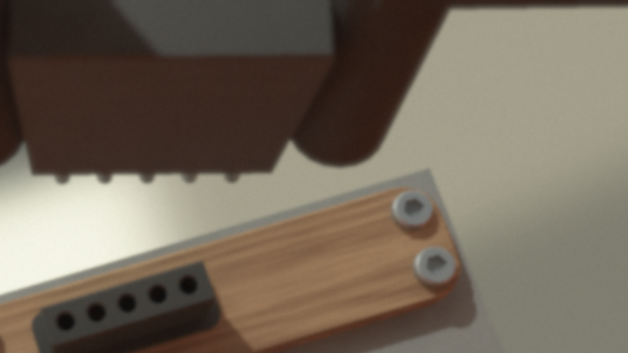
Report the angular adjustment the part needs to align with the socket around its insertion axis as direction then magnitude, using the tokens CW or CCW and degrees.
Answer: CCW 17
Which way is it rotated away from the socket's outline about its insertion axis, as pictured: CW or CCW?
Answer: CW
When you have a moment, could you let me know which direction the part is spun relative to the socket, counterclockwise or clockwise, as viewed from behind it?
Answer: Clockwise
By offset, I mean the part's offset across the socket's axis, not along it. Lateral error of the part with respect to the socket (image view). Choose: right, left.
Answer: Right
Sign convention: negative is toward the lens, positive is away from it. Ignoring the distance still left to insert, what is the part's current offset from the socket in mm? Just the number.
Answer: 5.3
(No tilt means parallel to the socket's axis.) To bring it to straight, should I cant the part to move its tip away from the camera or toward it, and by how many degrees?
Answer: Tip toward the camera, 5°
